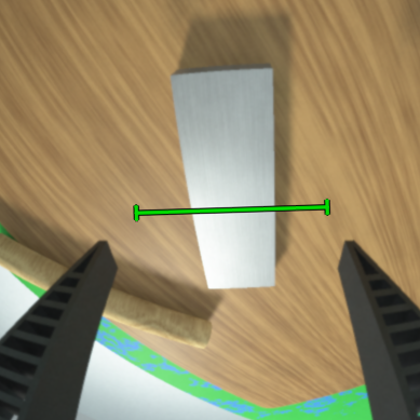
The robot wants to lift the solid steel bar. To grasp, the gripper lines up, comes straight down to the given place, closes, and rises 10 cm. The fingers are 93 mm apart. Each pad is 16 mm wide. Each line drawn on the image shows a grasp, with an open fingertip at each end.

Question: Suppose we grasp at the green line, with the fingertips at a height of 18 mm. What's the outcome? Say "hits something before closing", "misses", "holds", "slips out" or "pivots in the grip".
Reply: misses
